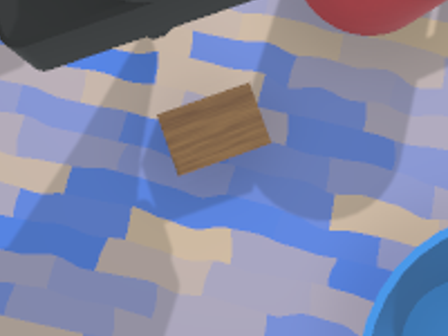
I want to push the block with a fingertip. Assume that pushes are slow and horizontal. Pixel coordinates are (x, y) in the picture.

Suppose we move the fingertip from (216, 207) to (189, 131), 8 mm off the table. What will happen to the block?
It slides, and turns clockwise by about 35° (seen from above).
